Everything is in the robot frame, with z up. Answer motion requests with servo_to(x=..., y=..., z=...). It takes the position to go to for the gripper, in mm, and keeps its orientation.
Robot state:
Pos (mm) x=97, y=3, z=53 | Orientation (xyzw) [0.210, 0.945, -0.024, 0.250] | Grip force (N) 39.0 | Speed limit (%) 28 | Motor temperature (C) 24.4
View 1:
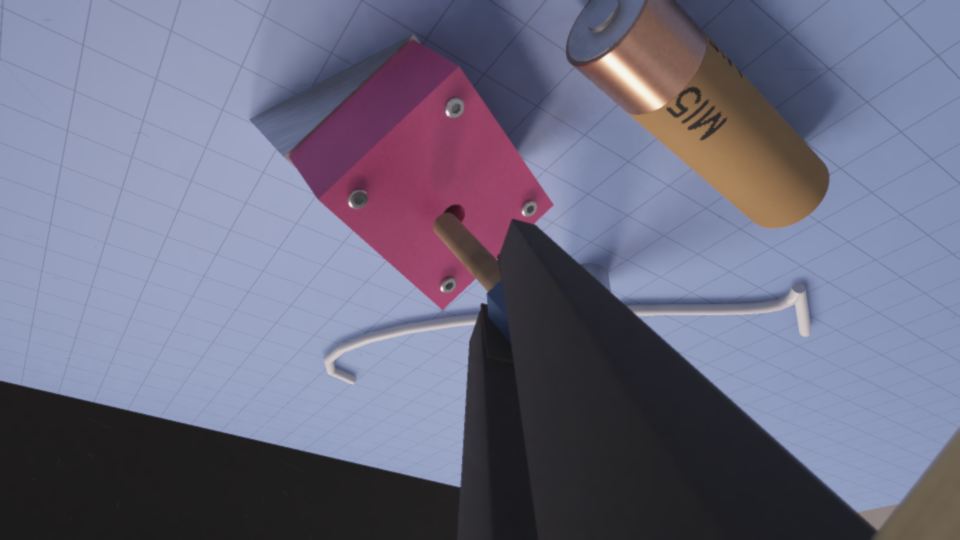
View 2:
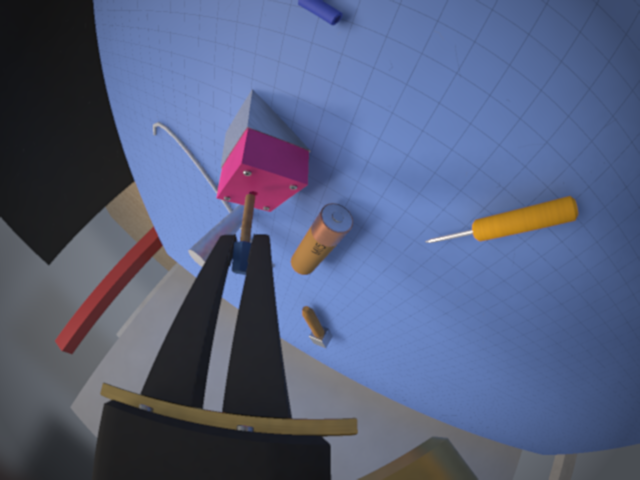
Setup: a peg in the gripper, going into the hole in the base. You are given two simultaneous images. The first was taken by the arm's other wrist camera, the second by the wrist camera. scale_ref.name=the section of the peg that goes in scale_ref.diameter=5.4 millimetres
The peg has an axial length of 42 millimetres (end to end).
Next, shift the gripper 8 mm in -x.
servo_to(x=89, y=3, z=53)
